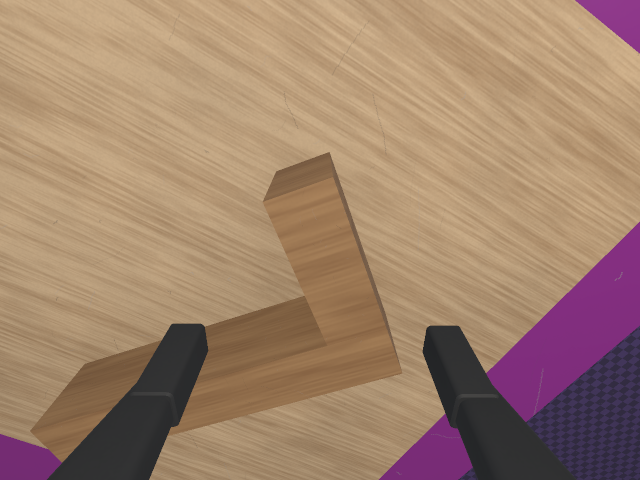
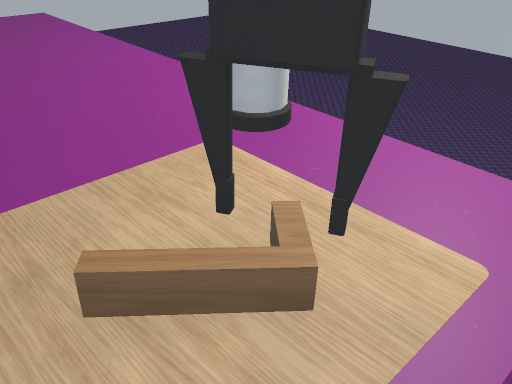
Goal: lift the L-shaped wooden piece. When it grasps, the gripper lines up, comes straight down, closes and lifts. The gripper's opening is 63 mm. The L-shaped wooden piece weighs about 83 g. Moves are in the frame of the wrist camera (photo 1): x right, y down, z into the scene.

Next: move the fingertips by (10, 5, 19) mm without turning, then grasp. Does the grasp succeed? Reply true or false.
true

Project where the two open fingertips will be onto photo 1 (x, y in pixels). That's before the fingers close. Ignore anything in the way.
(253, 338) and (437, 339)
